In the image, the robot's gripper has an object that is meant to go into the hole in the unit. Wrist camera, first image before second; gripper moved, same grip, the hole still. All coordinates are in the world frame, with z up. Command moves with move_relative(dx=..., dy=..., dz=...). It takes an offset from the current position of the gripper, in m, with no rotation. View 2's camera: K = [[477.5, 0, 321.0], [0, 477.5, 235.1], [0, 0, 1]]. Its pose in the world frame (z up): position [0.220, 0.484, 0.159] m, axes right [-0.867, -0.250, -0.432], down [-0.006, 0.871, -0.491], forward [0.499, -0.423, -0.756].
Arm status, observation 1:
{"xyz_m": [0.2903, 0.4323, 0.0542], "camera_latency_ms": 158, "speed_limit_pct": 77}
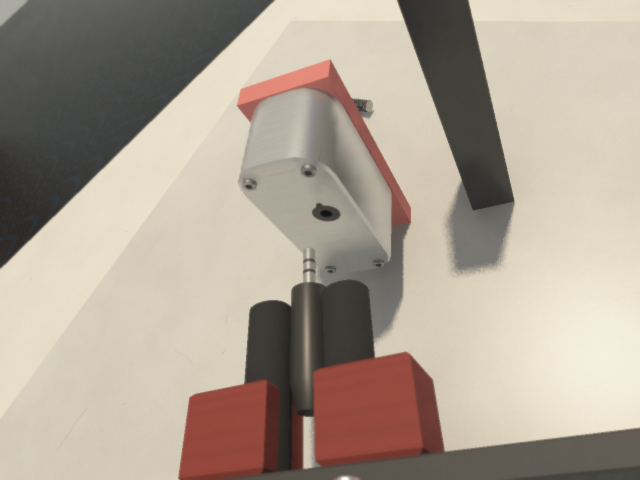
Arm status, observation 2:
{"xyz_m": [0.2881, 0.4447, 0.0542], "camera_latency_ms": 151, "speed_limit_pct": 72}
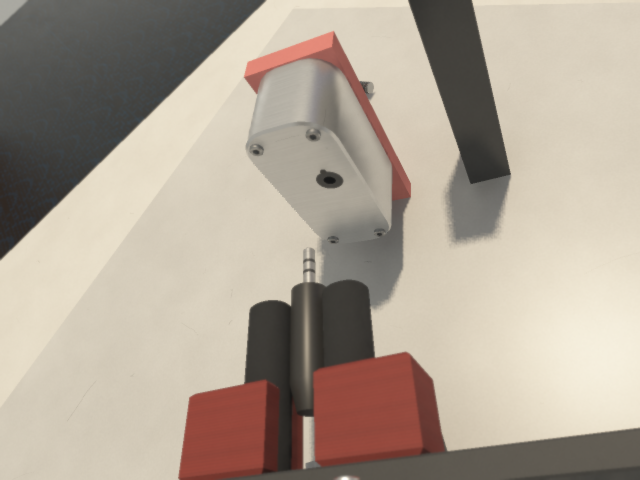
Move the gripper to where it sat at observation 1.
move_relative(dx=0.0022, dy=-0.0124, dz=0.0000)
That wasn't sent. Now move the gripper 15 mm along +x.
move_relative(dx=0.0150, dy=0.0000, dz=0.0000)
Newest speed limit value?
72%
